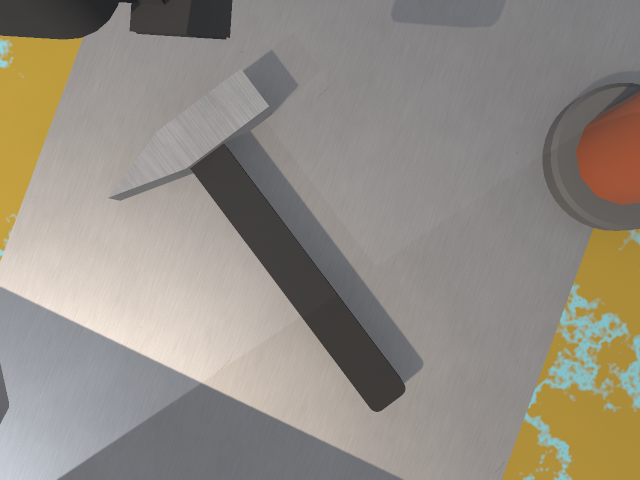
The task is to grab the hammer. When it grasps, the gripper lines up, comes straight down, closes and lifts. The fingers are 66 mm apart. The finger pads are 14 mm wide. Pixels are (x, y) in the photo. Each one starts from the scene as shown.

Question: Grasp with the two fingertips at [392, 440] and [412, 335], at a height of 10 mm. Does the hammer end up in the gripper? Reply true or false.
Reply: false

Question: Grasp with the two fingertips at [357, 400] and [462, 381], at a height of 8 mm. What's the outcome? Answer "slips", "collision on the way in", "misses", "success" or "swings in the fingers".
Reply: slips
